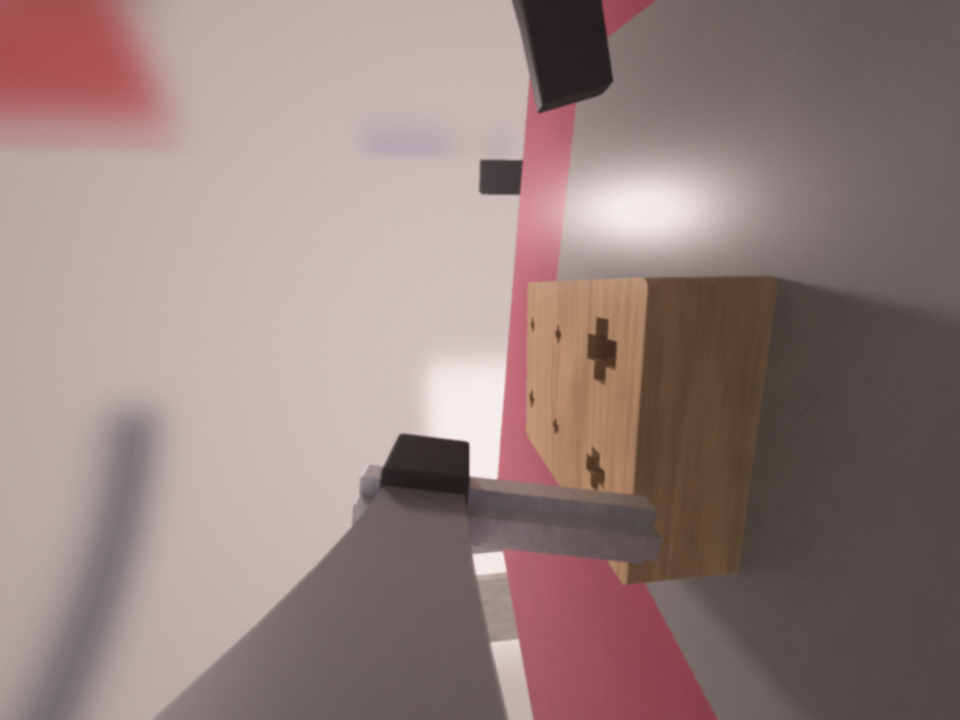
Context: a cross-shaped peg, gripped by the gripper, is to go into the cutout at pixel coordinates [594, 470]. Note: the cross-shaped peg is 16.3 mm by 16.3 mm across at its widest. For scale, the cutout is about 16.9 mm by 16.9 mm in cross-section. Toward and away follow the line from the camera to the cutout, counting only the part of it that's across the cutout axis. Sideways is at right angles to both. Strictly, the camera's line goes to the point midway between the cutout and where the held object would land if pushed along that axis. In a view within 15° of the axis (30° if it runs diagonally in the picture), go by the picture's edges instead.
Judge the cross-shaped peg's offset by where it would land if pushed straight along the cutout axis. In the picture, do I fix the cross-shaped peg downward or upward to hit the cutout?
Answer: Fix it upward in the picture.
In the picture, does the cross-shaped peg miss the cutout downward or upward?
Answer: It misses downward in the picture.
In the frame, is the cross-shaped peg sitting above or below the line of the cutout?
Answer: Below
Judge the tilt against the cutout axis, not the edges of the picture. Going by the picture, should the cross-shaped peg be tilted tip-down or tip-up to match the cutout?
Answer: tip-up
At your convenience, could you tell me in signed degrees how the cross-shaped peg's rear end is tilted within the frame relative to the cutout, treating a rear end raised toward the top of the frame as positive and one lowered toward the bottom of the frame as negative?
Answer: +10°
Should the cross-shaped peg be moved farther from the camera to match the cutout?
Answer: Yes
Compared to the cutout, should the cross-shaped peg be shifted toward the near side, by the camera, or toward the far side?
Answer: Toward the far side, 38 mm.
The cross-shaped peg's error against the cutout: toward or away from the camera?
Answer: Toward
